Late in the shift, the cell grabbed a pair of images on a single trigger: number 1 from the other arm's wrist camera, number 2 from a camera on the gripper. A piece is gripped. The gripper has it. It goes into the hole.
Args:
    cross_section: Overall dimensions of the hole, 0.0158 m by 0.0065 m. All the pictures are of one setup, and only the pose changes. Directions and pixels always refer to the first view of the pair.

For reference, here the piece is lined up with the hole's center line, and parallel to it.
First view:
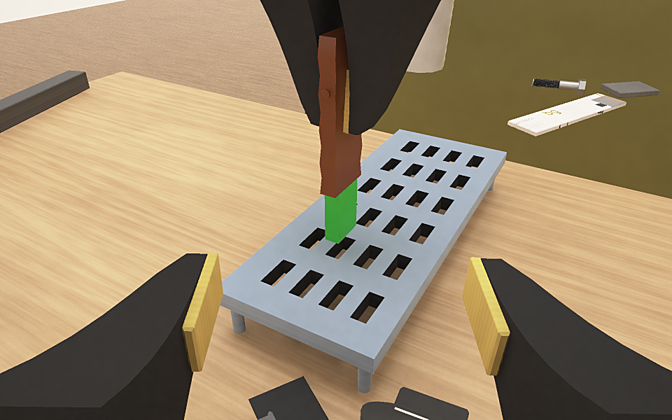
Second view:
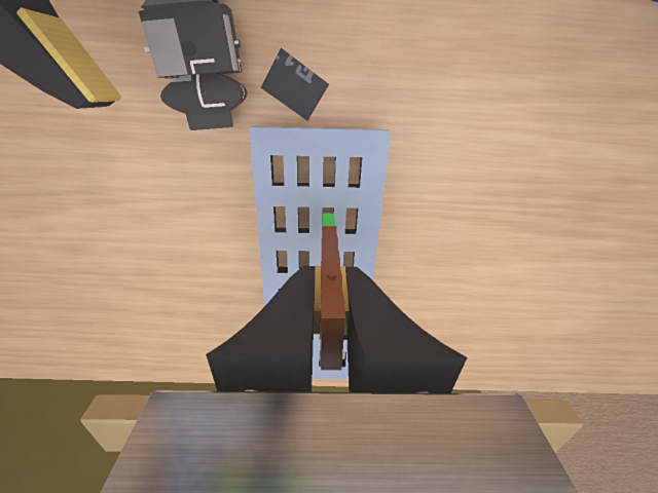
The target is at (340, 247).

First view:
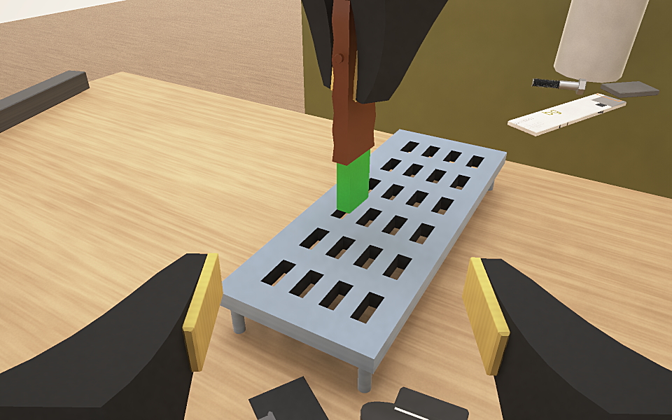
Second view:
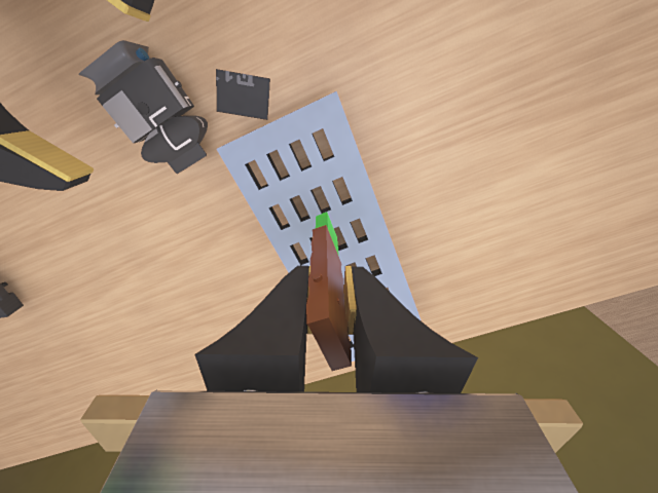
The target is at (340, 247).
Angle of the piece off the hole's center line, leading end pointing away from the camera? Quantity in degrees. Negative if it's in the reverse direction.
0
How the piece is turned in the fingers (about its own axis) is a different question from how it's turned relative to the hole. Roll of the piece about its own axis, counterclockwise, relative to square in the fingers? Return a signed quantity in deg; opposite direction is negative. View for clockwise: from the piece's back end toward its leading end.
21
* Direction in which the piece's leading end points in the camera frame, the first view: [0.00, 0.85, 0.53]
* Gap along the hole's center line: 17 mm

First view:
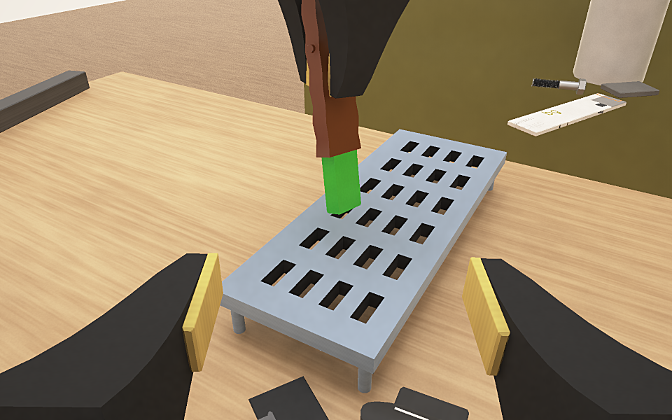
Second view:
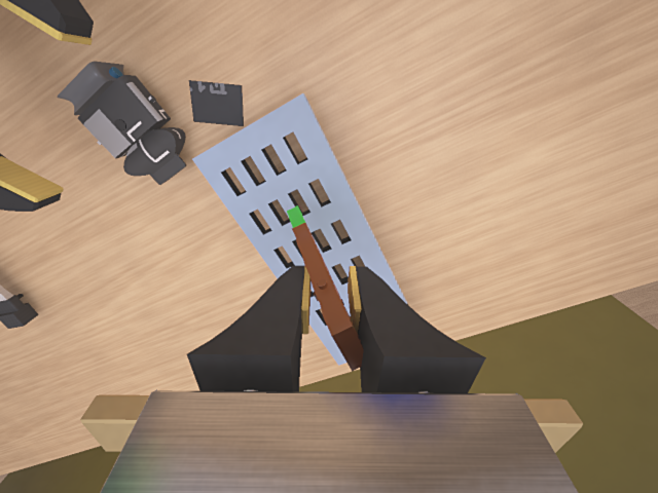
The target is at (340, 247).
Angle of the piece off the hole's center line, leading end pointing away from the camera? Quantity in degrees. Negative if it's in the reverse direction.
-17
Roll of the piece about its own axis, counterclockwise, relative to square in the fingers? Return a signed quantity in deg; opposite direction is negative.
22
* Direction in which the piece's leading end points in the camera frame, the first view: [0.09, 0.96, 0.26]
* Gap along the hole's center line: 18 mm

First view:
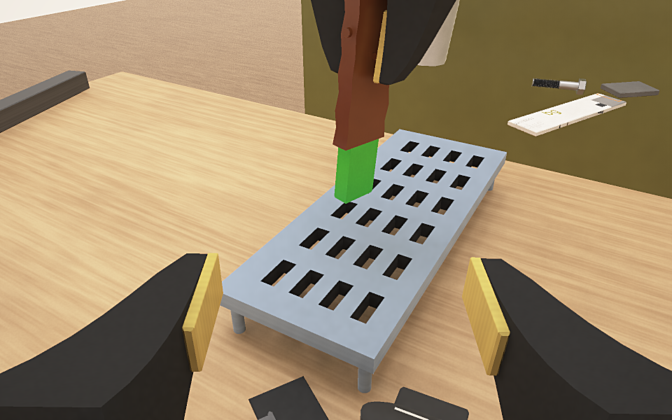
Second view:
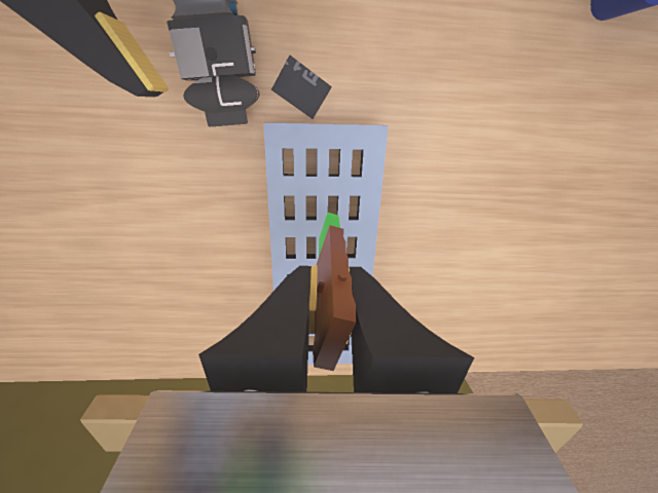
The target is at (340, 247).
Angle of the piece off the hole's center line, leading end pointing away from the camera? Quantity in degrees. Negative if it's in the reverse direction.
-1
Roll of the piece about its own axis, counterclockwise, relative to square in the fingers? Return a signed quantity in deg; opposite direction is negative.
-15
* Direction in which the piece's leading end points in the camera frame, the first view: [-0.07, 0.85, 0.52]
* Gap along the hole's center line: 27 mm
